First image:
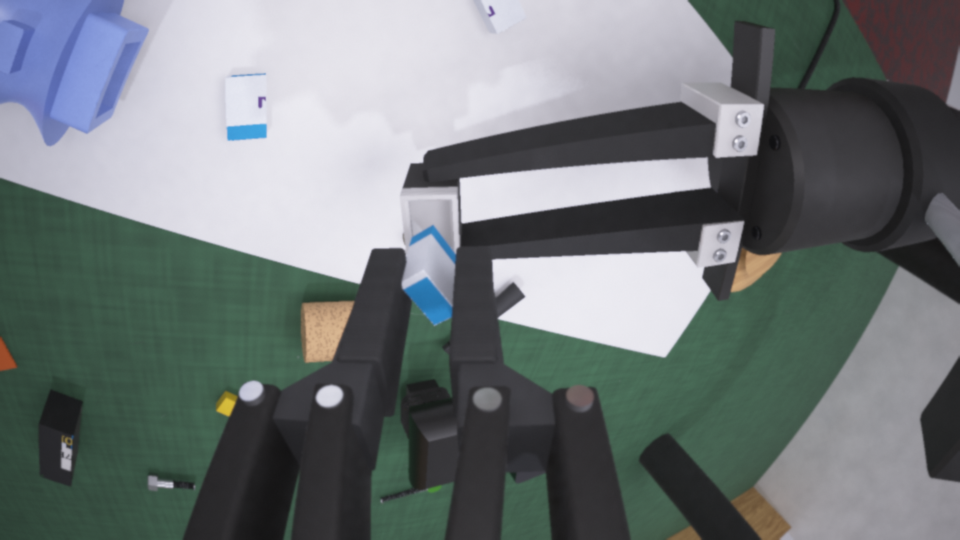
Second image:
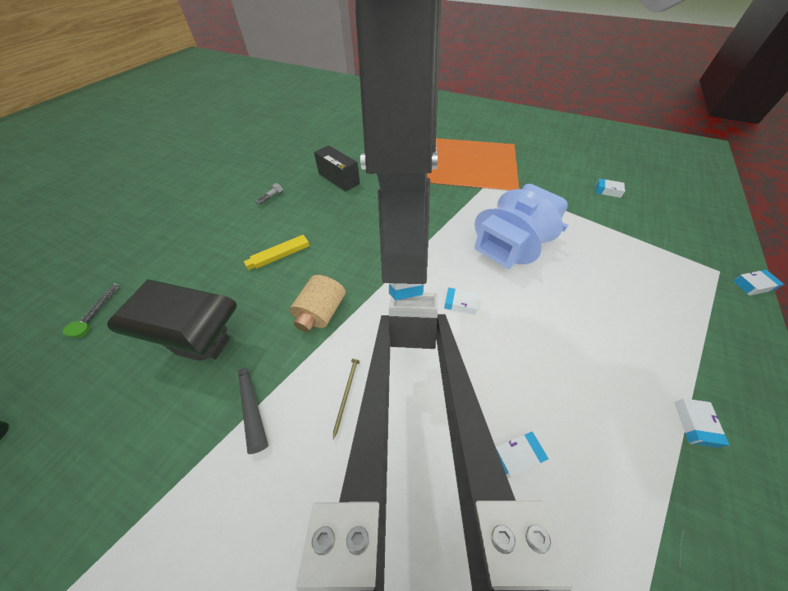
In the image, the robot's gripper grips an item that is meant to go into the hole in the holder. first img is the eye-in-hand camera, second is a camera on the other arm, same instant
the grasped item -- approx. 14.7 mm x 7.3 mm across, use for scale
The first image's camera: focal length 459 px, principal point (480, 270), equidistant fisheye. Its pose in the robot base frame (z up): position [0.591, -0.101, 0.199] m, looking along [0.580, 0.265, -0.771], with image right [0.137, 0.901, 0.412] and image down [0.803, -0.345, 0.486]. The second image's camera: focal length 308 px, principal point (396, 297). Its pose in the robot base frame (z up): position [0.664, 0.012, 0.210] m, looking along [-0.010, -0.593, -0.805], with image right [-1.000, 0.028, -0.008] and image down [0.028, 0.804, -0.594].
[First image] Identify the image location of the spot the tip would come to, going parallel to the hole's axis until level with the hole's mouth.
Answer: (438, 242)
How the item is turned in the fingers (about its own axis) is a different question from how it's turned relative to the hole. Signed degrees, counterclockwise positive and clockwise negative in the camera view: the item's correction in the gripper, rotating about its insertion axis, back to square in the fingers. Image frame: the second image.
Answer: -31°
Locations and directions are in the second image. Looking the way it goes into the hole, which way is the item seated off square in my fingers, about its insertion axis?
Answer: Counterclockwise
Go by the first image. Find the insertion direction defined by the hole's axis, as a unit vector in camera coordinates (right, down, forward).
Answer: [-0.01, -0.58, 0.81]
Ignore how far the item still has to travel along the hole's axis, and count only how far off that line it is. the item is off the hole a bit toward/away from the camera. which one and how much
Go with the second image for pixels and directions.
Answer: toward, 2 mm
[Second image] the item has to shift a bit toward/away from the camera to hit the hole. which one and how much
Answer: away, 2 mm
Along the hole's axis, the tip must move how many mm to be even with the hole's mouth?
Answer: 4 mm
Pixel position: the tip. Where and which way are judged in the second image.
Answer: (405, 294)
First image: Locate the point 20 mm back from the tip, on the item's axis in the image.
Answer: (430, 291)
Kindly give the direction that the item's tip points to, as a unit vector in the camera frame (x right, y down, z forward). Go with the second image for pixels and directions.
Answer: [-0.04, 0.88, 0.48]
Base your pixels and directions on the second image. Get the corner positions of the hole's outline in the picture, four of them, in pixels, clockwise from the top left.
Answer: (395, 293), (433, 294), (433, 306), (393, 305)
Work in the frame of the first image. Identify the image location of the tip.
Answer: (437, 250)
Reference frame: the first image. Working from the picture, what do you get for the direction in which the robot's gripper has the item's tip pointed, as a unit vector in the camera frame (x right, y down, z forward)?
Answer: [0.01, -0.54, 0.84]
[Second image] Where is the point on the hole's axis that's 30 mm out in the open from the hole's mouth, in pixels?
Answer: (414, 240)
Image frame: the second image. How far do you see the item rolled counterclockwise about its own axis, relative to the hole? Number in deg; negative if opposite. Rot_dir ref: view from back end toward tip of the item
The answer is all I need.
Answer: 31
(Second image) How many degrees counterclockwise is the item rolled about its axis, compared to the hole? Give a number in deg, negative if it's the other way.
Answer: 31
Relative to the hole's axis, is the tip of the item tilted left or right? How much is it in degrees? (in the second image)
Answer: left, 3°
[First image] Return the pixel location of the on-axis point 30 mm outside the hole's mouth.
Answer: (419, 299)
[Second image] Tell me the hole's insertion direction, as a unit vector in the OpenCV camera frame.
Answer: [0.02, 0.87, 0.49]
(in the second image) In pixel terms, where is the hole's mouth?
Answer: (413, 299)
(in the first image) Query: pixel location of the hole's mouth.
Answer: (430, 231)
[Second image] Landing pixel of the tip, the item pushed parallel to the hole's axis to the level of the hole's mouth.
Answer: (405, 301)
